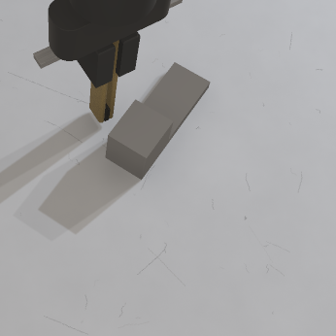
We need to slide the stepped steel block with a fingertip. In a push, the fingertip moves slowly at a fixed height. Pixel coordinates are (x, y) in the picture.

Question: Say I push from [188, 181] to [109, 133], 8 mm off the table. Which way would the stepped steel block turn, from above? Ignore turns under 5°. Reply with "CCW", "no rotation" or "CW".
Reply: CW

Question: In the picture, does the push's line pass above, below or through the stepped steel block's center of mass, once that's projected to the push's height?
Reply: Below it

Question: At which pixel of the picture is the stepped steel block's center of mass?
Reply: [148, 128]
